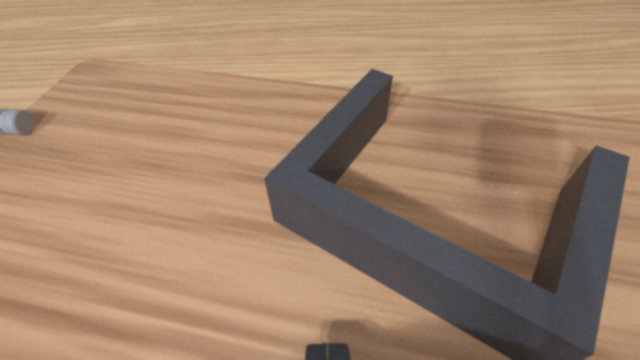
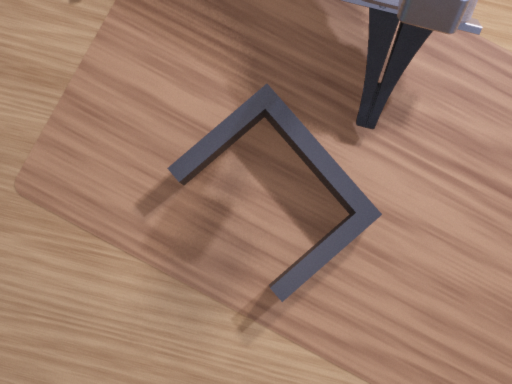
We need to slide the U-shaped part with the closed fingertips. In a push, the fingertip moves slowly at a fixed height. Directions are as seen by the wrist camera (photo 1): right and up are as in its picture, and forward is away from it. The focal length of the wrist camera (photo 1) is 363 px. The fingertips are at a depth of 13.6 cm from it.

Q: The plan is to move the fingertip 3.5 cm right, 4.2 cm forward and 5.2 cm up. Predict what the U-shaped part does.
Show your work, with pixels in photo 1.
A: The push goes from [327, 348] to [396, 203].
In photo 1, it goes mostly up.
The center of mass is at [427, 211]. Projected to the push's height, it's at [425, 216].
The push's line passes left of the center of mass.
Pushing up, left of the center of mass, turns it clockwise.
Answer: It slides, and turns clockwise by about 10° (seen from above).
